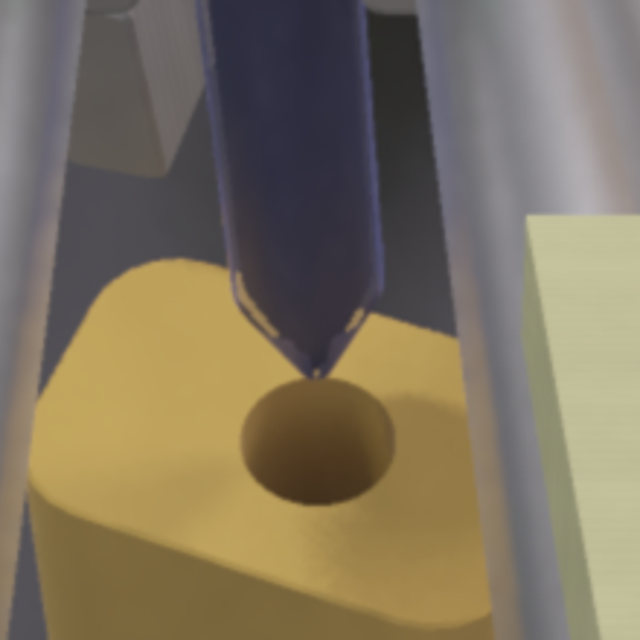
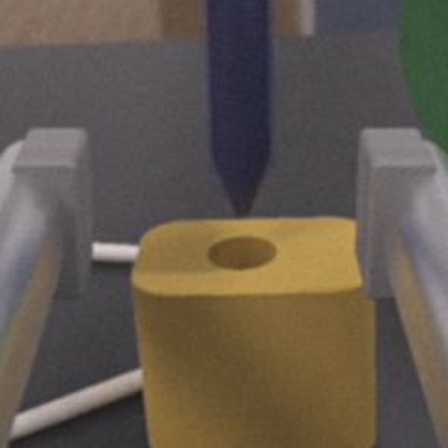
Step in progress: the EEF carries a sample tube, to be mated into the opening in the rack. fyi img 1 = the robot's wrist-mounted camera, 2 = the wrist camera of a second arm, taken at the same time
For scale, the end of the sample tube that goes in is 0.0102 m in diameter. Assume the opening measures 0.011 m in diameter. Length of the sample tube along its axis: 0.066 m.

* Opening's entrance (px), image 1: (318, 440)
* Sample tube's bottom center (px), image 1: (316, 364)
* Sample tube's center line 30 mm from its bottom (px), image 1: (286, 65)
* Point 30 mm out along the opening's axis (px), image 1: (308, 153)
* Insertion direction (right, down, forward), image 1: [0.04, 0.75, 0.66]
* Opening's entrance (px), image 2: (242, 252)
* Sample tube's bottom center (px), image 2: (242, 216)
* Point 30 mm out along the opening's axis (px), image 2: (230, 69)
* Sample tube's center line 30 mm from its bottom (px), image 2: (238, 24)
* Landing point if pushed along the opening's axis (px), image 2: (244, 256)
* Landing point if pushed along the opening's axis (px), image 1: (318, 425)
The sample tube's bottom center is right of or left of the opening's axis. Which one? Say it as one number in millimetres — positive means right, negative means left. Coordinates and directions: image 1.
0
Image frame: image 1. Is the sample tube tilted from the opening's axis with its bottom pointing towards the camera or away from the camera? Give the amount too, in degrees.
0 deg
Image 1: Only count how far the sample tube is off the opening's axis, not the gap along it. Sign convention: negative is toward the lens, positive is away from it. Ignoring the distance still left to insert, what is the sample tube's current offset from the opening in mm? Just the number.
1
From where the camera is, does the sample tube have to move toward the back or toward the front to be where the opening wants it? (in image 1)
front
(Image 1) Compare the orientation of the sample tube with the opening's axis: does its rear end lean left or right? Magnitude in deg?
Left, 2 deg
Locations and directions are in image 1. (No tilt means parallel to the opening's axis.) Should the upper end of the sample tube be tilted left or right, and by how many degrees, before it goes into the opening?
Right, 2 degrees
